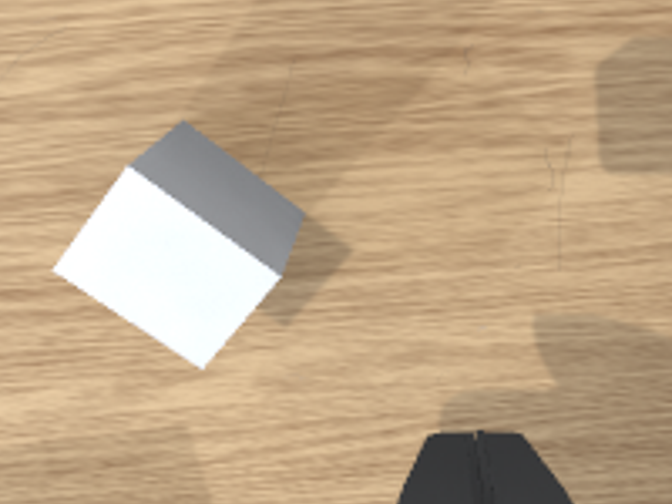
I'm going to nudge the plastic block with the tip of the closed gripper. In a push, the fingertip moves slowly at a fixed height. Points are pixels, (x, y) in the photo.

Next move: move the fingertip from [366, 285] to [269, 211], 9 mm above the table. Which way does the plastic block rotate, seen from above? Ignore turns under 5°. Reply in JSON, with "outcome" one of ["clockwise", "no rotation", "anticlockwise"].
{"outcome": "anticlockwise"}
